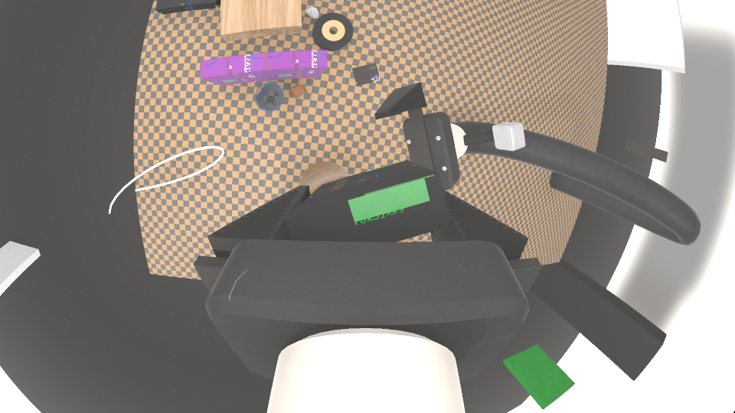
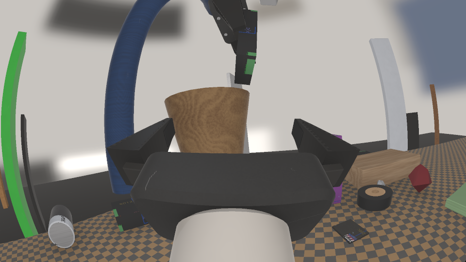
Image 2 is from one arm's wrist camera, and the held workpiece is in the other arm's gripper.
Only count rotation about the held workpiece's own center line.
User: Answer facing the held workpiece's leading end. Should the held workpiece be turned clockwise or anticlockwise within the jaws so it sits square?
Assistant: Anticlockwise
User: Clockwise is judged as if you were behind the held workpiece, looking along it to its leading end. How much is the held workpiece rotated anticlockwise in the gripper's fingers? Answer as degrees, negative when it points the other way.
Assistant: 17
